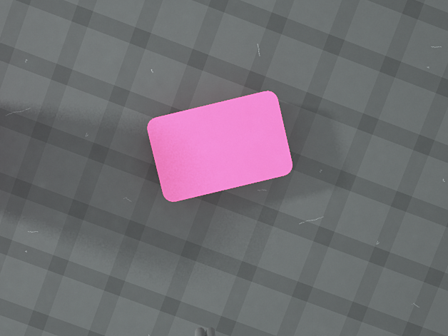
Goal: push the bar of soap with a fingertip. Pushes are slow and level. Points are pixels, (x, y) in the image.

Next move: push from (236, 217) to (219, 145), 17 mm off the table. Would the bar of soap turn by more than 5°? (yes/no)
no
